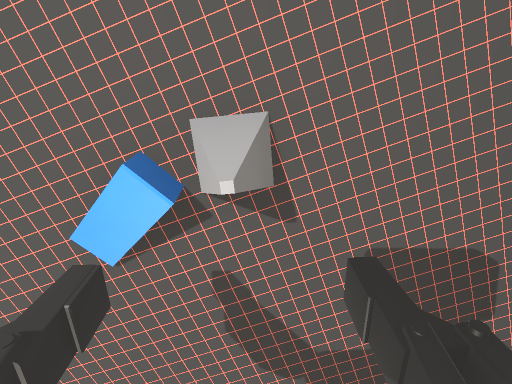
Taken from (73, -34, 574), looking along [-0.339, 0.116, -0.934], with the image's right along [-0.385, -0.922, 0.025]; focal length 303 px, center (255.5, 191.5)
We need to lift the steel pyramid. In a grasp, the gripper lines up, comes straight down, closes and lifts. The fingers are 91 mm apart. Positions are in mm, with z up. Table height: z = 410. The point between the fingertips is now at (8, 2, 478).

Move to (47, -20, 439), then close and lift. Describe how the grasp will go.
It's held firmly, and lifts cleanly.

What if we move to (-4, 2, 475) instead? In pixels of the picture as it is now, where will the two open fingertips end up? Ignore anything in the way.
(126, 305) and (352, 298)

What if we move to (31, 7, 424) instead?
(119, 190) and (293, 186)

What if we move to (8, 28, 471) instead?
(60, 295) and (281, 288)

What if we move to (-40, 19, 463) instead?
(146, 351) and (332, 345)
